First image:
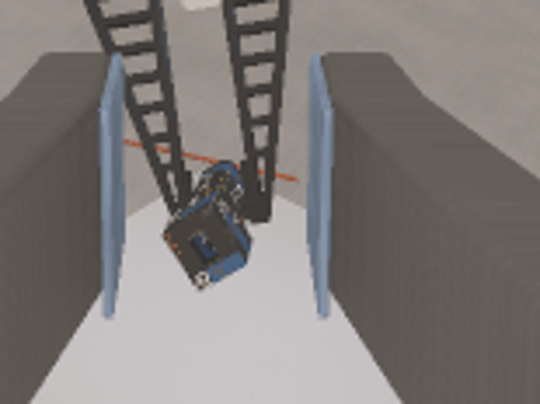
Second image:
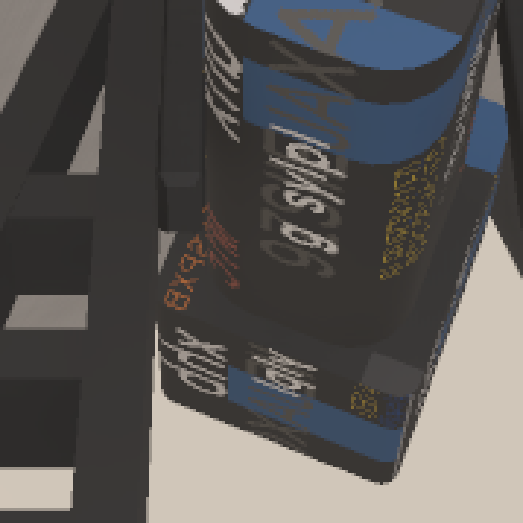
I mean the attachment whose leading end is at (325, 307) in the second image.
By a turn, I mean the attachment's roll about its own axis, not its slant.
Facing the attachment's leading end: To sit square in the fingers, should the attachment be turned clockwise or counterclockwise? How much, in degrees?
Clockwise, 21.7 deg
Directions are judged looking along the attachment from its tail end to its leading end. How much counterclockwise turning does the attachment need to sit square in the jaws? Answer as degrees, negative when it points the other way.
21.7
